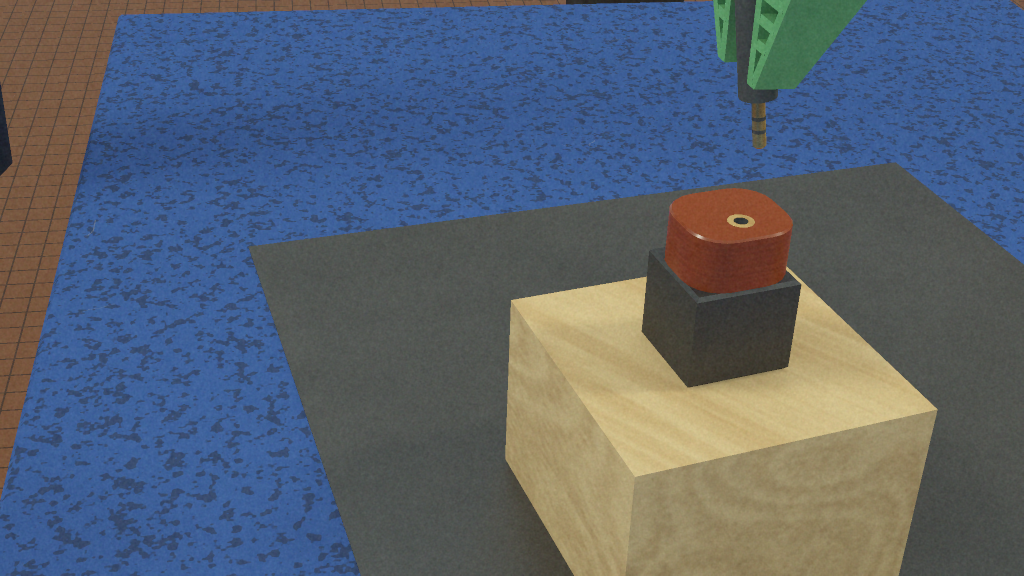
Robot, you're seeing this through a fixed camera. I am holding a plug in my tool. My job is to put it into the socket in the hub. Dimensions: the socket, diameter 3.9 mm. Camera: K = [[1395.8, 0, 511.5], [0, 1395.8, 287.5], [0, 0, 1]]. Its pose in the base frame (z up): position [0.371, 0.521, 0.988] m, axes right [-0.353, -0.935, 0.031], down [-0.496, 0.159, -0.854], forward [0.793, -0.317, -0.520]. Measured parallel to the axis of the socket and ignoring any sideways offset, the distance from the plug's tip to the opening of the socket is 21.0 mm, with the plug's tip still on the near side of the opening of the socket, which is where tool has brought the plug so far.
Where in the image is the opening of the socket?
(740, 221)
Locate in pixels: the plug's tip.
(759, 147)
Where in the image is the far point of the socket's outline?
(741, 217)
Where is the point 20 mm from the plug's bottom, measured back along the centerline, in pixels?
(757, 73)
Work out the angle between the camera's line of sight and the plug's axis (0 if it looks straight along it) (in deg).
65.5
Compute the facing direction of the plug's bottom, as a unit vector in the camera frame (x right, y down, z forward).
[0.11, 0.86, 0.49]
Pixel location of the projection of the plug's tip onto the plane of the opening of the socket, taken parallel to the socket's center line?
(749, 219)
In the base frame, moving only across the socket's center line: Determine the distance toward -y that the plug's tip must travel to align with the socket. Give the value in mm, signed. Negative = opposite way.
-3
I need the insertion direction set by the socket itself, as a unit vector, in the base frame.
[0.00, 0.00, -1.00]
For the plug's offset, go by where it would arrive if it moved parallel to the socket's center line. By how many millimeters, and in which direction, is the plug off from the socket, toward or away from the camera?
2 mm away from the camera
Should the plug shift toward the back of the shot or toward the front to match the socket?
Toward the front
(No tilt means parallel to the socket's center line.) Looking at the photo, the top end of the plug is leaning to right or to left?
left
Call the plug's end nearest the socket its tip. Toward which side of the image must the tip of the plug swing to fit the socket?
Left
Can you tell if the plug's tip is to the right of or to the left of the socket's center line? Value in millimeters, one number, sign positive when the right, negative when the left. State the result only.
2
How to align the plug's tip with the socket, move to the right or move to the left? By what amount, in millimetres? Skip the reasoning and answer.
2 mm left
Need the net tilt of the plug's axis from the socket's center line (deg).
8.4
